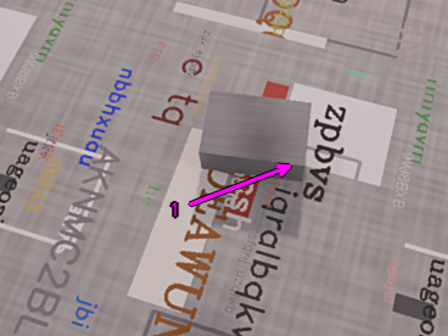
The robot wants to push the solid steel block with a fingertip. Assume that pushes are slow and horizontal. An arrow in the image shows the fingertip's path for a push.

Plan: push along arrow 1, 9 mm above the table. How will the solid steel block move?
It slides, and turns counterclockwise by about 10° (seen from above).

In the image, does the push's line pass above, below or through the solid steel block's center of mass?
Below it

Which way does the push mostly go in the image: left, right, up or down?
right

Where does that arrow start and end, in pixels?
From [190, 204] to [288, 166]
